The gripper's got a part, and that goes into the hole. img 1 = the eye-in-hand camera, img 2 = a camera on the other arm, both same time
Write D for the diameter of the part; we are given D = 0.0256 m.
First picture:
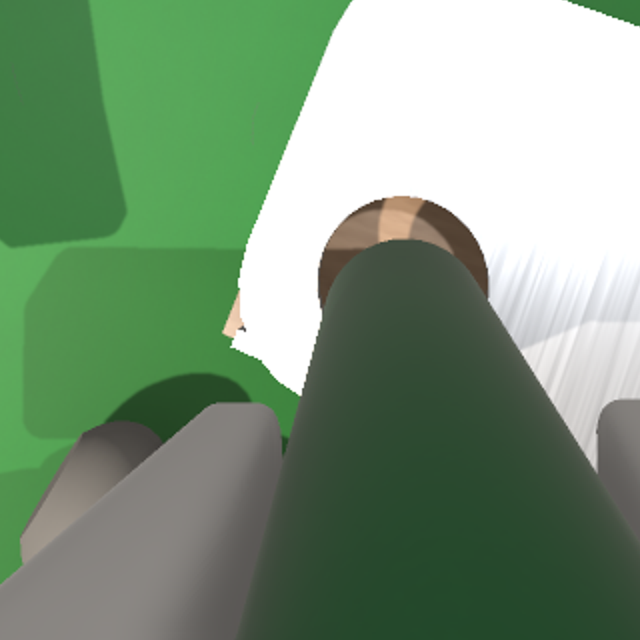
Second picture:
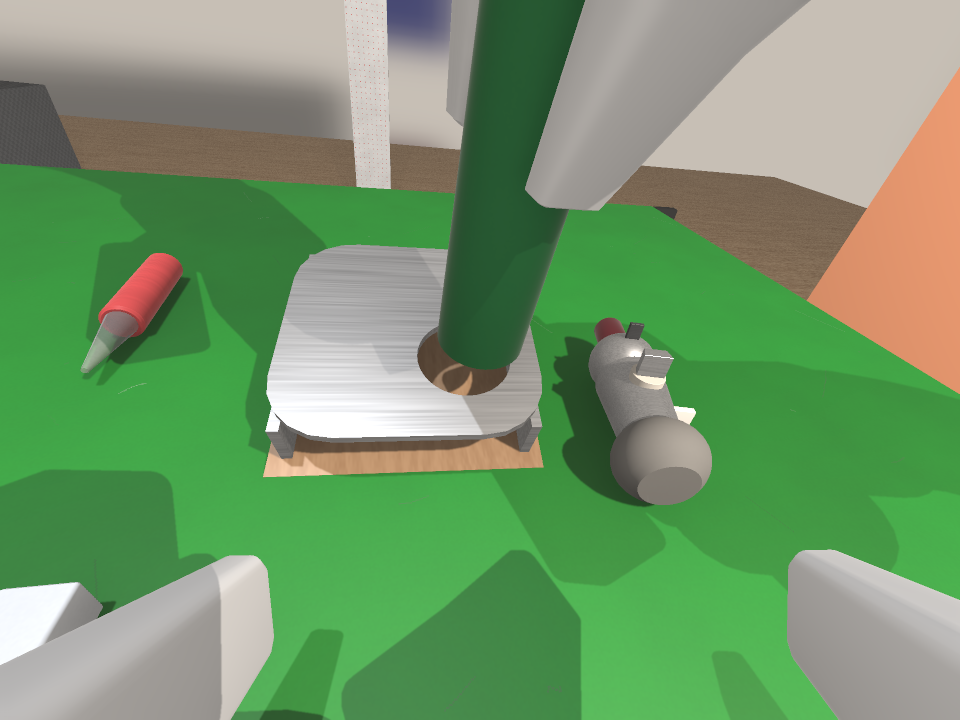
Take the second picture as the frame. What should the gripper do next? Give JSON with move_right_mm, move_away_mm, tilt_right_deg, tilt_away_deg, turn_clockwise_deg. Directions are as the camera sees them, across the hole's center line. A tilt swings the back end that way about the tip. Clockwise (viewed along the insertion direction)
{"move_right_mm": -3.7, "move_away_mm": -3.2, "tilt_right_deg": -1, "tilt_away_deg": -6, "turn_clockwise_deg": 0}
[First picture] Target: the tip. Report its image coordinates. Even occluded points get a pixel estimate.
[405, 321]
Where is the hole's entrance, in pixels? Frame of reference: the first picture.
[402, 283]
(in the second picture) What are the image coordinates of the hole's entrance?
[464, 356]
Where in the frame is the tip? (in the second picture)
[480, 337]
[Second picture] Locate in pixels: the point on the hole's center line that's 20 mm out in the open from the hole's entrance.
[472, 310]
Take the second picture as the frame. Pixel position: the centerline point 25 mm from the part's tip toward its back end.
[496, 267]
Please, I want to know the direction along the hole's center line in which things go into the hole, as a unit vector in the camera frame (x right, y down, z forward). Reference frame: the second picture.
[-0.14, 0.61, 0.78]
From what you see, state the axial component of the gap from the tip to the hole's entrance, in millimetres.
6
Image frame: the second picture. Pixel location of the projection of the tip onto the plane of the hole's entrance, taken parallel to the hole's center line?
[477, 350]
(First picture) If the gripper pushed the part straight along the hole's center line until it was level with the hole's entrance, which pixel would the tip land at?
[406, 313]
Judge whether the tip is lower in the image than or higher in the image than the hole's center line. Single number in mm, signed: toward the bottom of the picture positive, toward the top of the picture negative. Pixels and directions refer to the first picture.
5
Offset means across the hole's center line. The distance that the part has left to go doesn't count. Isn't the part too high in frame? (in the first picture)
No
